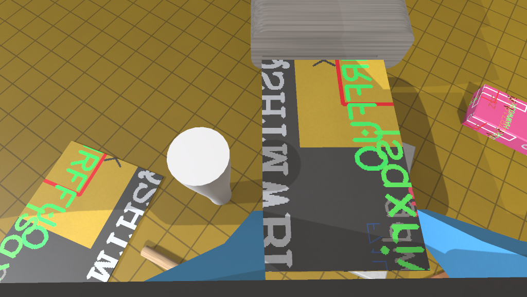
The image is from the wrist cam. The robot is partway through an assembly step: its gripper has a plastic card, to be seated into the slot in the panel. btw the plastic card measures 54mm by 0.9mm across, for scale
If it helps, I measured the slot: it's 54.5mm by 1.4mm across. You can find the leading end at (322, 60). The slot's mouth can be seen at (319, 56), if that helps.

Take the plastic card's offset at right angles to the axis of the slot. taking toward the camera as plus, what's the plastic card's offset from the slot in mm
+5.8 mm
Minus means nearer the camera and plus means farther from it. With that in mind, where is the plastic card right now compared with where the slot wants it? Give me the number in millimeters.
-5.8 mm
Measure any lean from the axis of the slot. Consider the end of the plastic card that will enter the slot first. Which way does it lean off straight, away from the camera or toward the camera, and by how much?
Away from the camera, 2°
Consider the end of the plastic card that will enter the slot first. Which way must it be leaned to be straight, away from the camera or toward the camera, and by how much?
Toward the camera, 2°
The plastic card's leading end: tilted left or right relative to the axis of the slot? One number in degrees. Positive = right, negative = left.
-1
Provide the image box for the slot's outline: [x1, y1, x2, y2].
[264, 55, 375, 57]
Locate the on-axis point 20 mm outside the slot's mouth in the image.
(323, 92)
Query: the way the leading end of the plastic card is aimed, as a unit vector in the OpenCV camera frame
[-0.01, -0.92, 0.40]
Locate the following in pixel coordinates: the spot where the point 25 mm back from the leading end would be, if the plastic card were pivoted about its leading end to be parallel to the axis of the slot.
(327, 109)
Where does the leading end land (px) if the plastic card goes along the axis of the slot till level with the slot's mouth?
(321, 47)
